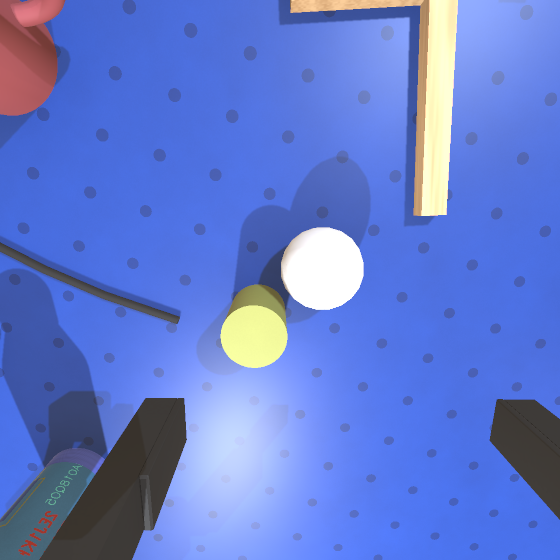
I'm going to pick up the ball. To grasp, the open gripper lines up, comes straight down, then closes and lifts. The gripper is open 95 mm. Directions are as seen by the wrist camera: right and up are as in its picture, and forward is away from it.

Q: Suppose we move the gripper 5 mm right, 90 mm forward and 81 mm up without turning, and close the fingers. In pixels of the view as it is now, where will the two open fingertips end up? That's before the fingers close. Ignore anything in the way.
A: (238, 212) and (404, 214)

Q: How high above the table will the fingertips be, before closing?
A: 34 mm

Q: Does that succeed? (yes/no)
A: no
